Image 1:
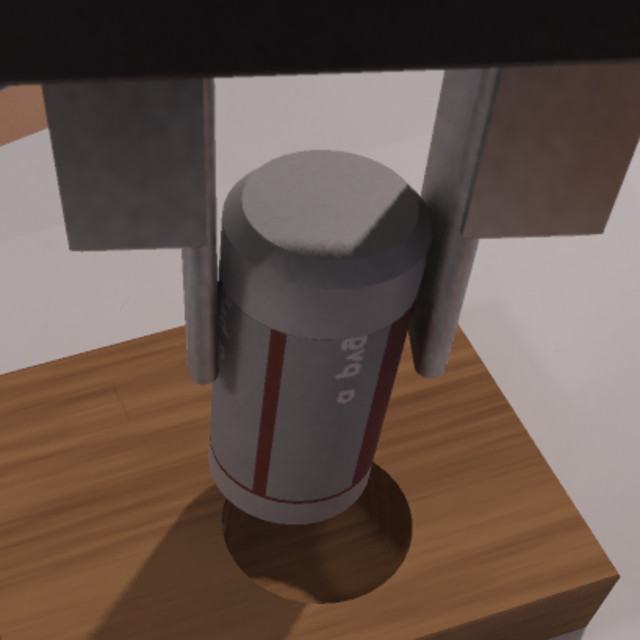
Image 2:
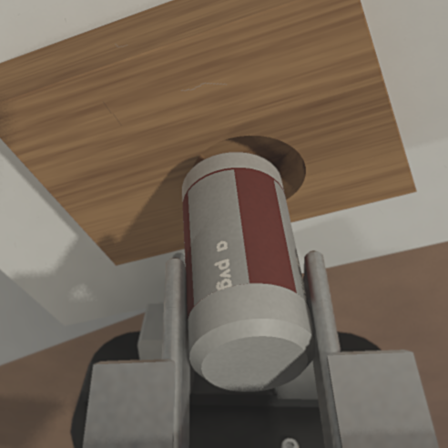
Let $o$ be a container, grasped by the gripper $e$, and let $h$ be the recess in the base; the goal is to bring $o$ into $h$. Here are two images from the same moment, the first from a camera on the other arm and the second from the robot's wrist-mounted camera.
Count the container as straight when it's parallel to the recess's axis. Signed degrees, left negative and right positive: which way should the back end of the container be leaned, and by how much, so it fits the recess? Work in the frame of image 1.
-2.5°
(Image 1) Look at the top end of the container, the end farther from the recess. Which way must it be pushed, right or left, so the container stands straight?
Left
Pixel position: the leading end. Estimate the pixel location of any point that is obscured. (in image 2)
(231, 182)
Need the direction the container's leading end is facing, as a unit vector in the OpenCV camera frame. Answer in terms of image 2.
[-0.04, -0.62, 0.78]
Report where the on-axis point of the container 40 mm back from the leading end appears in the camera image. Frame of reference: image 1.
(324, 236)
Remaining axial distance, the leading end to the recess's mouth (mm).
6 mm
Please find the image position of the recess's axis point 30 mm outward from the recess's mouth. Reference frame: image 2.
(257, 285)
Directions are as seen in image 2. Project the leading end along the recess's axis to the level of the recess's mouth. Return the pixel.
(230, 162)
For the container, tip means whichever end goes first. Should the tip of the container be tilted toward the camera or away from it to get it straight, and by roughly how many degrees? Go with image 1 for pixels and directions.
Away from the camera, 3.9°
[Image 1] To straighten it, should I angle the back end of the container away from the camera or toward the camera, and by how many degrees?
Toward the camera, 3.9 degrees
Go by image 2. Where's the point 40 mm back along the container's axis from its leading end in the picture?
(251, 342)
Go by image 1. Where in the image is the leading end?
(287, 469)
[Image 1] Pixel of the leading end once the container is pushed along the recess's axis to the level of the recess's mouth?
(285, 493)
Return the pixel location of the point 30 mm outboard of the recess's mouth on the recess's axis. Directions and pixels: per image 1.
(335, 383)
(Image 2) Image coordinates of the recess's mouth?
(248, 175)
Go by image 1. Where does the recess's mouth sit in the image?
(316, 520)
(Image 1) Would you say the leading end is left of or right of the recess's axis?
left
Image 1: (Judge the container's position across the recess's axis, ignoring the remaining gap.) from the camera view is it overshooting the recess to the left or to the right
to the left
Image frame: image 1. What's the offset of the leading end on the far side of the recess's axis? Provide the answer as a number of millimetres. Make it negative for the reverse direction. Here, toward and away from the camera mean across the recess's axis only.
+4
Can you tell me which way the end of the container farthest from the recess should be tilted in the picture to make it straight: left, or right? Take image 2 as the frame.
Left
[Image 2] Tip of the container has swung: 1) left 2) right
1
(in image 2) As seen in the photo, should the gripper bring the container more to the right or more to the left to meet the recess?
It should bring it more to the right.
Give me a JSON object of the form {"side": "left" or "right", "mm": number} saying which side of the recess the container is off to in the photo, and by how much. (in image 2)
{"side": "left", "mm": 4}
